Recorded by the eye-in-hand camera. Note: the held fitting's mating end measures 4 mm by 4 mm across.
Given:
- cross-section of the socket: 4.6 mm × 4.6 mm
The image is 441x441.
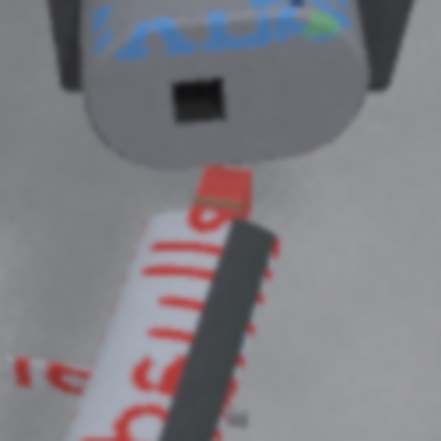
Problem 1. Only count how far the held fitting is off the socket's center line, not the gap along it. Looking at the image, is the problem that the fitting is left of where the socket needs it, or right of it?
It's right of it.

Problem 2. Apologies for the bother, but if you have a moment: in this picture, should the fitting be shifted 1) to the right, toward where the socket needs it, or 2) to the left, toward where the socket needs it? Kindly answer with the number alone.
2

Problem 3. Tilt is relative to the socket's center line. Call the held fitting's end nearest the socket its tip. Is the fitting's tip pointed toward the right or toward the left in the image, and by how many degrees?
Toward the right, 16°
